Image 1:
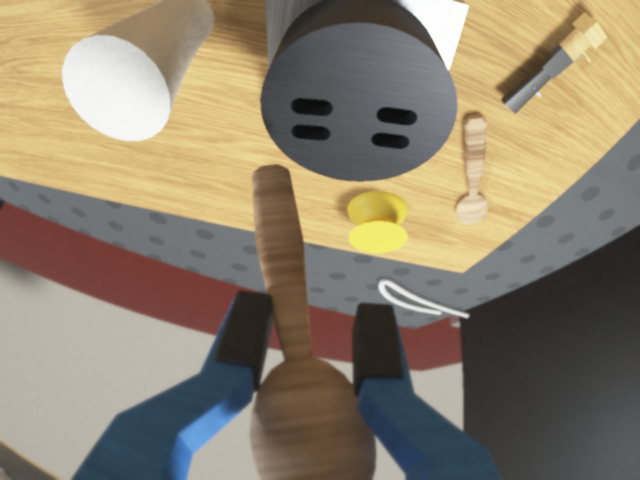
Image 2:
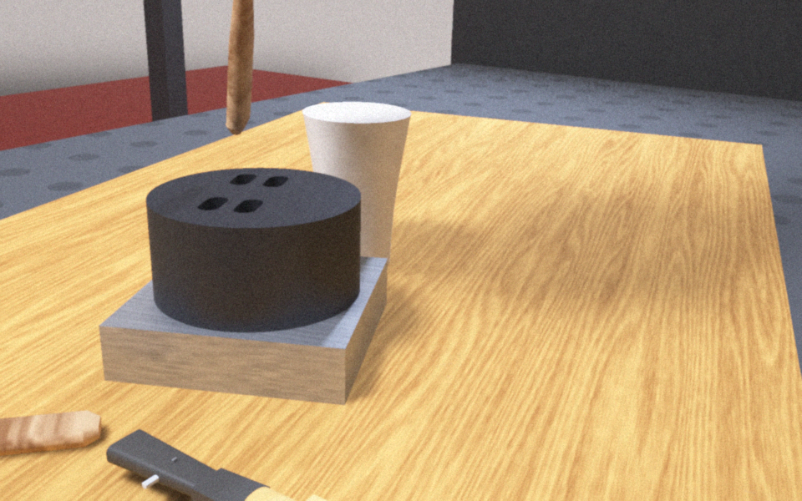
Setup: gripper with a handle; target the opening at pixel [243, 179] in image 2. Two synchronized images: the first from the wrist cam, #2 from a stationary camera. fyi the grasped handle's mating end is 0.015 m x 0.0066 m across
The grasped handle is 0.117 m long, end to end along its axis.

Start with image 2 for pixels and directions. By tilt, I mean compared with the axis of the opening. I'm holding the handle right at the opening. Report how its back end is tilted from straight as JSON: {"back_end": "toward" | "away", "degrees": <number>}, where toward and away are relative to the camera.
{"back_end": "toward", "degrees": 17.4}
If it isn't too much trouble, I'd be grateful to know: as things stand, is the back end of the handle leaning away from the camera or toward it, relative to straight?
Toward
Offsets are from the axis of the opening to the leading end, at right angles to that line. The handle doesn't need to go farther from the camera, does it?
No, it doesn't.
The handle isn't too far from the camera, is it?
Yes, it is.
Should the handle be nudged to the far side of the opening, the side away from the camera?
No
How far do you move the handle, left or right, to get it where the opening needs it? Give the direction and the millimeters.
1.3 mm right
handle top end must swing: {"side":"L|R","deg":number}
{"side":"L","deg":4.0}
